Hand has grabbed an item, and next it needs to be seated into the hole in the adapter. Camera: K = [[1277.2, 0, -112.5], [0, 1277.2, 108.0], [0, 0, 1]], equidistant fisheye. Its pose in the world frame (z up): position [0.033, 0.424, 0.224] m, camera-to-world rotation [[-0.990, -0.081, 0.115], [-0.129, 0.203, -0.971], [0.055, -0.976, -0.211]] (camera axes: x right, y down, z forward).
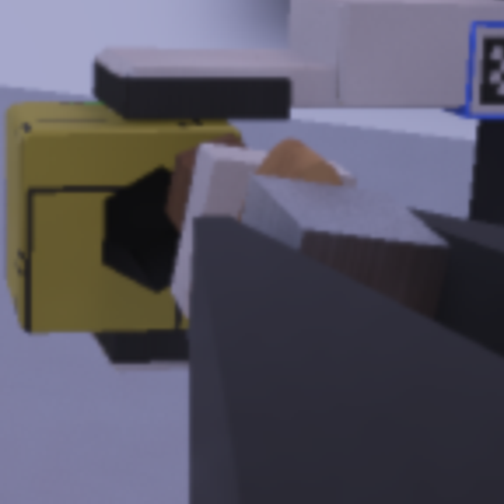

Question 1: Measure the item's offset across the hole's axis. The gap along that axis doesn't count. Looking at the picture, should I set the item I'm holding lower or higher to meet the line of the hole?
lower
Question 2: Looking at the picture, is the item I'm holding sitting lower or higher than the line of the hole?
higher
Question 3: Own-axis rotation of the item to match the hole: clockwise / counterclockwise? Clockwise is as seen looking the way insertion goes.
Counterclockwise
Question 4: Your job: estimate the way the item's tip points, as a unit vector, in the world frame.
[0.10, -0.99, -0.02]
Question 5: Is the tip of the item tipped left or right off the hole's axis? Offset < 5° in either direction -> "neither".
neither
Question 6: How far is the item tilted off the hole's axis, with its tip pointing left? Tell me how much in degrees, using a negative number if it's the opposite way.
-2
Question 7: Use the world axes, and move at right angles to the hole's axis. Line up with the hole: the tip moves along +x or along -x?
+x
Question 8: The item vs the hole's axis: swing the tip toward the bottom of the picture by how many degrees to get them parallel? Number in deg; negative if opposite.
1
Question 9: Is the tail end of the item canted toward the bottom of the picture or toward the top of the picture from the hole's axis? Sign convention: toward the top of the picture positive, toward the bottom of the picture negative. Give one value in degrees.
-1
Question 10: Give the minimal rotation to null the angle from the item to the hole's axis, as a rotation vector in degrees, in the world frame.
[1, 0, 2]
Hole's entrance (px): (159, 230)
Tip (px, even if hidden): (216, 186)
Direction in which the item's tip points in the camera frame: [0.03, -0.19, 0.98]
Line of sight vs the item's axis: 19°
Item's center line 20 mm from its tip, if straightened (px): (250, 217)
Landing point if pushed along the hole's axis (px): (215, 185)
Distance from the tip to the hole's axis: 12 mm
